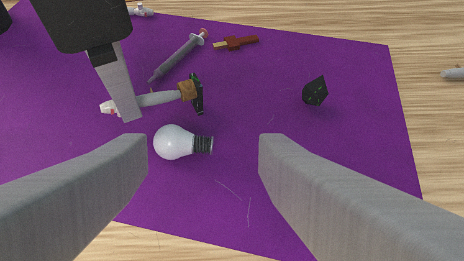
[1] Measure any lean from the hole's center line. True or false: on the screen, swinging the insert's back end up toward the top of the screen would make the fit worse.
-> True

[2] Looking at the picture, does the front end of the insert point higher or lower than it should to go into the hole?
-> lower
